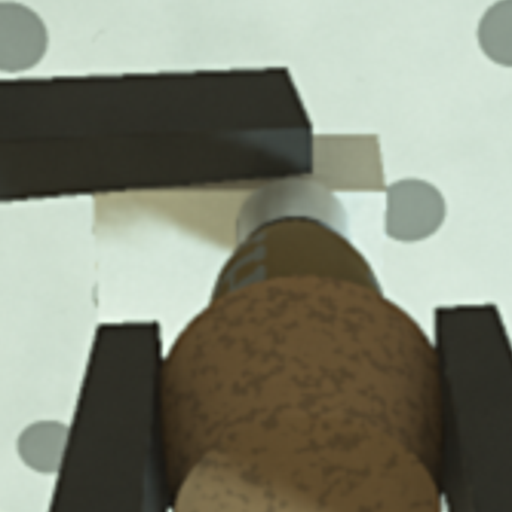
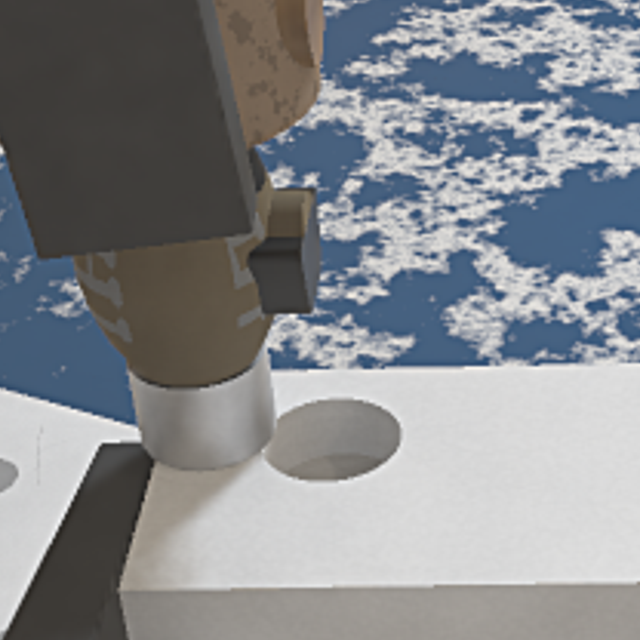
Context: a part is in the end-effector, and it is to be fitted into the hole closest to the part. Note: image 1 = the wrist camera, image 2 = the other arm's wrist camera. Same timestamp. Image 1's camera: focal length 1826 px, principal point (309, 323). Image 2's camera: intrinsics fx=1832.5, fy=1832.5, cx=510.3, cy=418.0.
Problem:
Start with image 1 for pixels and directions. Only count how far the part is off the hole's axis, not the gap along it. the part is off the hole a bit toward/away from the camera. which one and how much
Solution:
toward, 12.7 mm

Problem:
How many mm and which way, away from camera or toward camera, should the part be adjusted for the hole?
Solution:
12.7 mm away from the camera.
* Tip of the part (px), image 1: (292, 226)
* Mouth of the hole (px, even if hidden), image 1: (280, 312)
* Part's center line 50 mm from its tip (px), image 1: (304, 463)
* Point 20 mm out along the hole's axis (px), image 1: (283, 400)
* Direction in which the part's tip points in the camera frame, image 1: [-0.03, -0.53, 0.85]
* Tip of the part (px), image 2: (210, 432)
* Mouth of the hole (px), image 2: (331, 438)
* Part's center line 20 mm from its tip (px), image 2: (182, 266)
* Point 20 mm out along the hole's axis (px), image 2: (312, 272)
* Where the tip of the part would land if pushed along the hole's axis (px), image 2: (210, 433)
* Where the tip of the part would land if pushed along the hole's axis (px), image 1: (292, 225)
